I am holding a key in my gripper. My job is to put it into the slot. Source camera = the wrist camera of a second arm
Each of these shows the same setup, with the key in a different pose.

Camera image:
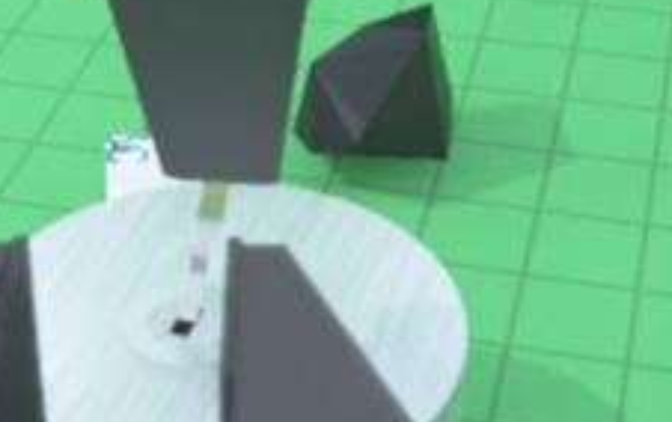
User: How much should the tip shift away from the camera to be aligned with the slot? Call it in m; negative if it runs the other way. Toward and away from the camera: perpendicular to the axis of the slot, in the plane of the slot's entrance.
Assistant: 0.0043

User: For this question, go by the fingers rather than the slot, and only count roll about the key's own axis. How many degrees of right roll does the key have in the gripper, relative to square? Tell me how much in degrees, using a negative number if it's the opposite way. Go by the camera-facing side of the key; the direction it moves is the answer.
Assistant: 2

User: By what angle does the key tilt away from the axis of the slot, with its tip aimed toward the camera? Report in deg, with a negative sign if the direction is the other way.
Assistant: 7
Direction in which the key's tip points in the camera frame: [-0.20, 0.80, 0.57]

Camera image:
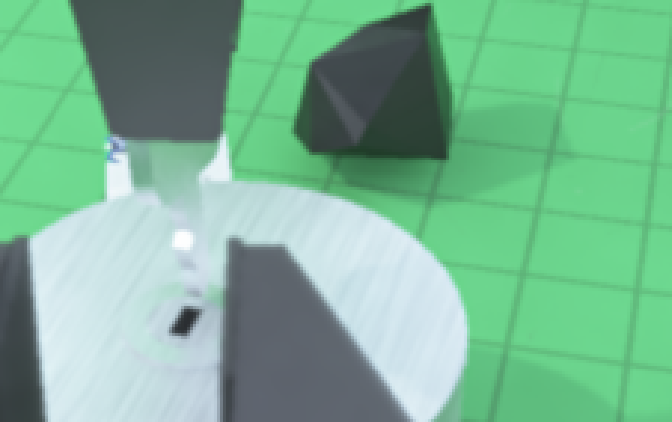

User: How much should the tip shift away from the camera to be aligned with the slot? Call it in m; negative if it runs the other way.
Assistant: -0.0044

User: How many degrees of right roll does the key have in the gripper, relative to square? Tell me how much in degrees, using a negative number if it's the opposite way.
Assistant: -17

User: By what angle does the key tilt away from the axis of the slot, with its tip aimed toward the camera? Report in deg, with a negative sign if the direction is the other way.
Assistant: 11
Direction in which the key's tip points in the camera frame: [0.08, 0.84, 0.54]

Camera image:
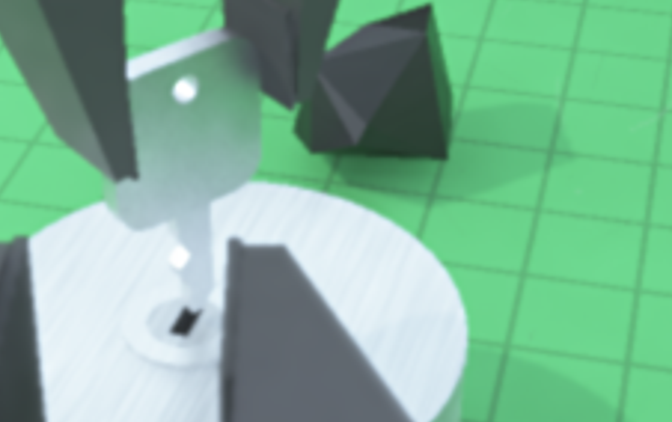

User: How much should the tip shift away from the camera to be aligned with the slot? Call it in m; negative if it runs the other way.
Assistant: -0.0003

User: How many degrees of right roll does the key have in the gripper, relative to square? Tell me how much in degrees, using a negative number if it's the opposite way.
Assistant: 0

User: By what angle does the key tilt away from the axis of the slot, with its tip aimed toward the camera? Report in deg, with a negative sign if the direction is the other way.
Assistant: 0
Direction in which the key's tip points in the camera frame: [0.01, 0.73, 0.68]

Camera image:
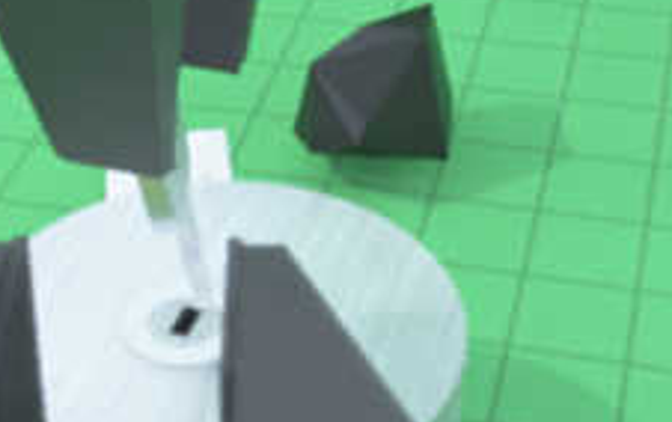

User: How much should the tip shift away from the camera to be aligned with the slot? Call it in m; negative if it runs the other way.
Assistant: 0.0035

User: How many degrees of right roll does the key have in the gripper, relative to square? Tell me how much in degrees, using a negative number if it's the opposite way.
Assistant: 19

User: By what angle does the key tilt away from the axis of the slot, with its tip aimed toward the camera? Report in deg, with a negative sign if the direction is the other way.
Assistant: 4
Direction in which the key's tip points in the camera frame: [0.20, 0.75, 0.63]

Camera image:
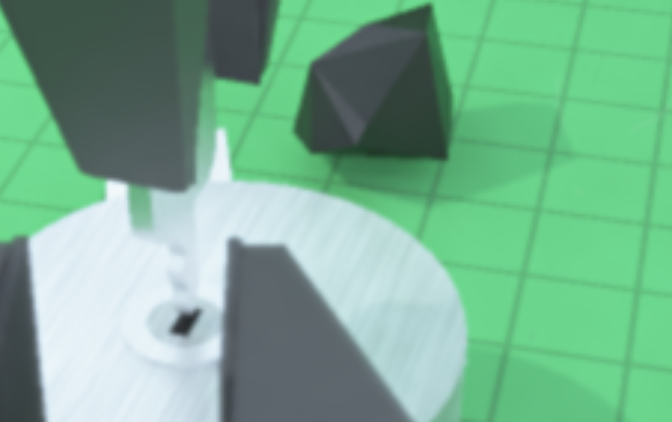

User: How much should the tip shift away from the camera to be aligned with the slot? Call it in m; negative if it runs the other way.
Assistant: 0.0000

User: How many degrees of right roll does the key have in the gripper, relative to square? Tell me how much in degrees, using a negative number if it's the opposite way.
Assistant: 0

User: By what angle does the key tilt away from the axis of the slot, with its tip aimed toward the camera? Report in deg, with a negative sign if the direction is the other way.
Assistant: 0
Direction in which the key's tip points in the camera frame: [0.01, 0.73, 0.68]

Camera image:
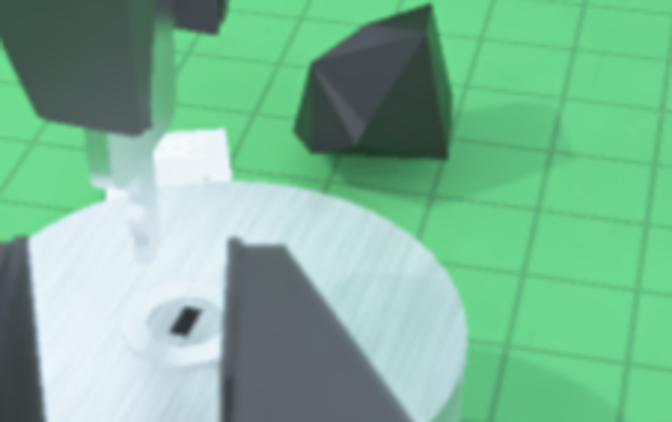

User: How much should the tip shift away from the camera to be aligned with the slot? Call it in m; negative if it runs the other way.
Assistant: -0.0089

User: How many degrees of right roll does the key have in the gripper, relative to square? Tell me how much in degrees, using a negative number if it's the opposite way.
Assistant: 0

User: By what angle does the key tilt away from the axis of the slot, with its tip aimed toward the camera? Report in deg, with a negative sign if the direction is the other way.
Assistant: 0
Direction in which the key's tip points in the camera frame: [0.01, 0.73, 0.68]

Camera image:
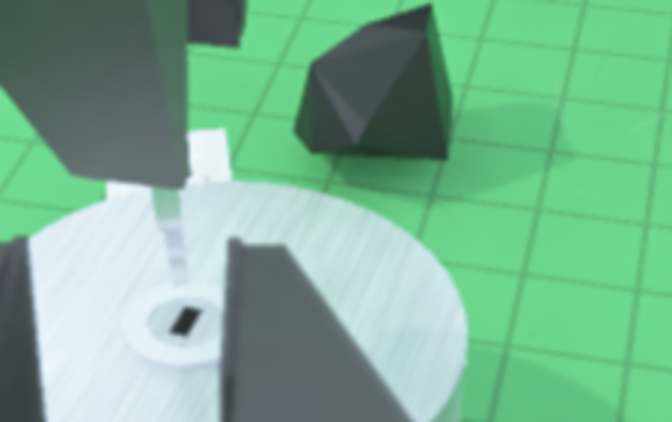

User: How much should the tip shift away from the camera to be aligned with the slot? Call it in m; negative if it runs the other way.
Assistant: 0.0018

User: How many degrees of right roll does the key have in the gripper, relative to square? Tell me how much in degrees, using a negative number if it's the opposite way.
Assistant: 21

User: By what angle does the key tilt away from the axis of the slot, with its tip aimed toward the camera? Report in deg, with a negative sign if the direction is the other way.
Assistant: -6
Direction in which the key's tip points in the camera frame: [0.05, 0.64, 0.76]

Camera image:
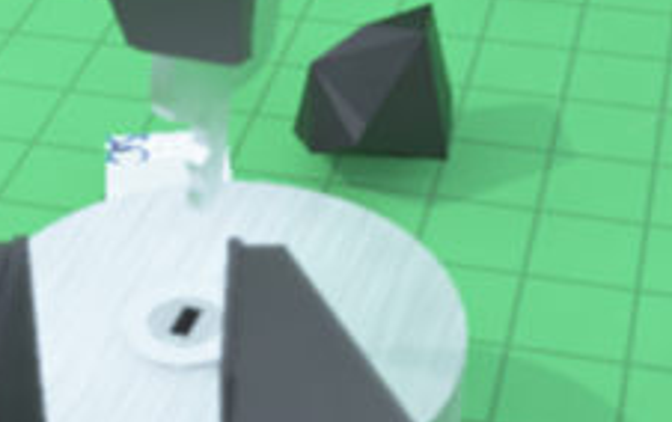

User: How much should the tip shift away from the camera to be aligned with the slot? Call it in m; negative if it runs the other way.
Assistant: 0.0015
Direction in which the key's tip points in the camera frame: [-0.13, 0.72, 0.68]
